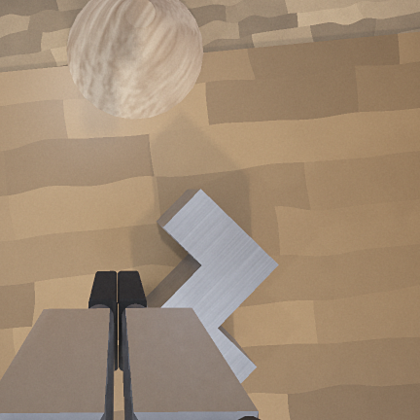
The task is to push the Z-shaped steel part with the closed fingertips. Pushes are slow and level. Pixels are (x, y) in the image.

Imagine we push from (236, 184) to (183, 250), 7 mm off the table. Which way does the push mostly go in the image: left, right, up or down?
down

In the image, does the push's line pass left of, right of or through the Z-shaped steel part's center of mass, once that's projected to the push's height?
Left of it

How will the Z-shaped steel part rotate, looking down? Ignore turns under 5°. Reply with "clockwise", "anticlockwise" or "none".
anticlockwise
